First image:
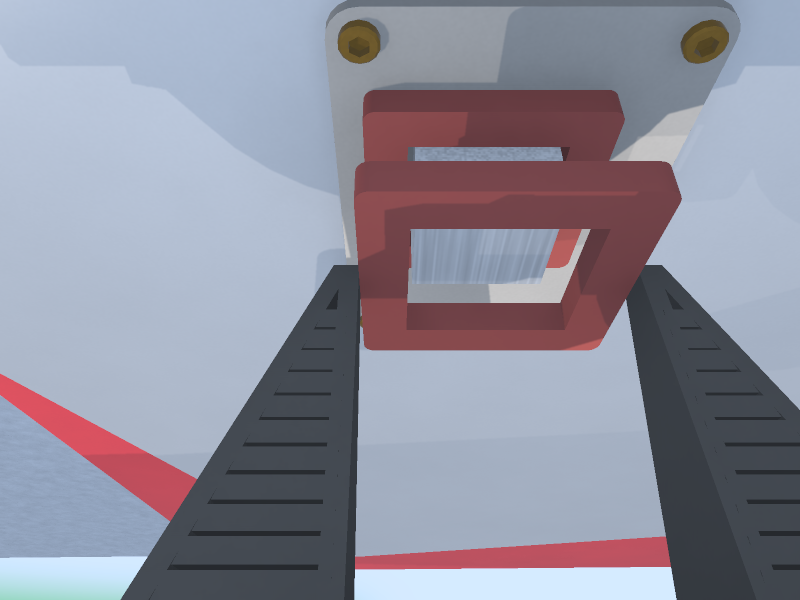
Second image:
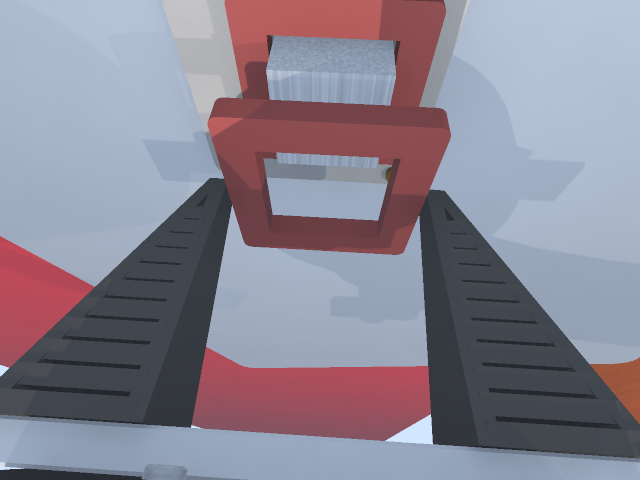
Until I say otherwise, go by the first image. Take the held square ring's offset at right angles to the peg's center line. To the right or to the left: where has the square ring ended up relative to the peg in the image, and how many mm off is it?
To the right, 1 mm
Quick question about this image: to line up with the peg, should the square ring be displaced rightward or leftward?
It should be displaced leftward.
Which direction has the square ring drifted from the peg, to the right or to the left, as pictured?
It has drifted to the right.
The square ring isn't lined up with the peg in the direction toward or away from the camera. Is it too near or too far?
Too near
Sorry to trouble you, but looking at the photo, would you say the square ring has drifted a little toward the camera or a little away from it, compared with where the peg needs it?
toward
